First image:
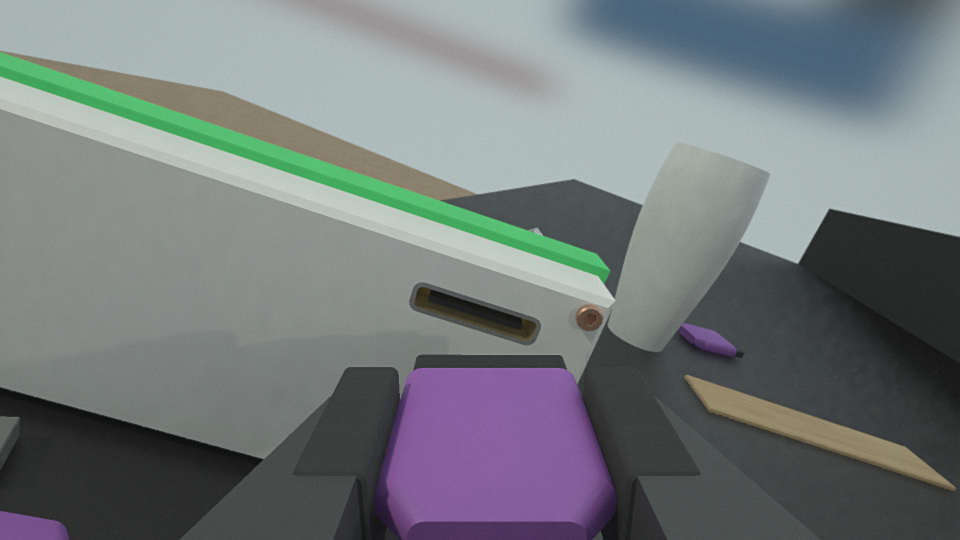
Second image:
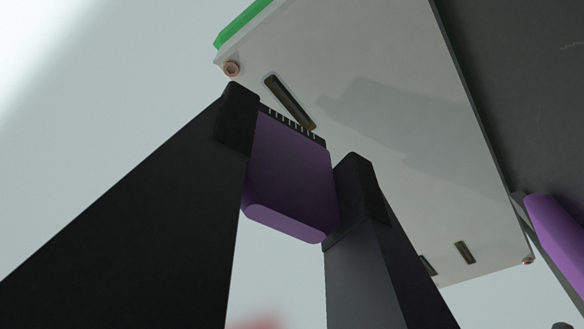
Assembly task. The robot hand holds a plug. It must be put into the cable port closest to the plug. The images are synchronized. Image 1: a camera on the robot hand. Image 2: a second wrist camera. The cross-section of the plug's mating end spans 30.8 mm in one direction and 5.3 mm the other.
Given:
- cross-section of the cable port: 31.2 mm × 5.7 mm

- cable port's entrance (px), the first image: (475,314)
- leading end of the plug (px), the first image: (489,365)
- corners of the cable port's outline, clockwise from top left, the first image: (419,285), (538,323), (530,342), (412,305)
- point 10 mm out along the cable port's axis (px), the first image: (475,331)
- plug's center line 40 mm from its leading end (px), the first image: (495,514)
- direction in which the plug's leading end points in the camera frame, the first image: [0.00, -0.30, 0.95]
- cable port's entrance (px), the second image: (291,105)
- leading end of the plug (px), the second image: (288,125)
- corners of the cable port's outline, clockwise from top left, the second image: (262,81), (273,72), (317,127), (307,133)
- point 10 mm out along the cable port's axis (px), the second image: (291,117)
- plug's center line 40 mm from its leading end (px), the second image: (286,212)
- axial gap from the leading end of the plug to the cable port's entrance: 21.3 mm
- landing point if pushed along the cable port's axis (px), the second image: (288,97)
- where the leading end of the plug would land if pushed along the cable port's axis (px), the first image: (487,323)

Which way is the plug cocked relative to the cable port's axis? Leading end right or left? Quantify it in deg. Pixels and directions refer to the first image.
0°

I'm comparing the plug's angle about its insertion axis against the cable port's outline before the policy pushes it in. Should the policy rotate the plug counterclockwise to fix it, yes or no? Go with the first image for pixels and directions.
No.

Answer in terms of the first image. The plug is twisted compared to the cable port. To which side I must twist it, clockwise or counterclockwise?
Clockwise

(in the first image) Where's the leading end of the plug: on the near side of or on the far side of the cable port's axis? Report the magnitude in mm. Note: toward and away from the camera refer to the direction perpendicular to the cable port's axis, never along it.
far side, 2.5 mm

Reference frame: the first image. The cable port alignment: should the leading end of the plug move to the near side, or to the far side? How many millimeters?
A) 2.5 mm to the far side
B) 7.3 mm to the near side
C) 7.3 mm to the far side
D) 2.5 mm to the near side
D

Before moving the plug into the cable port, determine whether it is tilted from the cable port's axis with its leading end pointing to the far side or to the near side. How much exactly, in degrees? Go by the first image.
0°
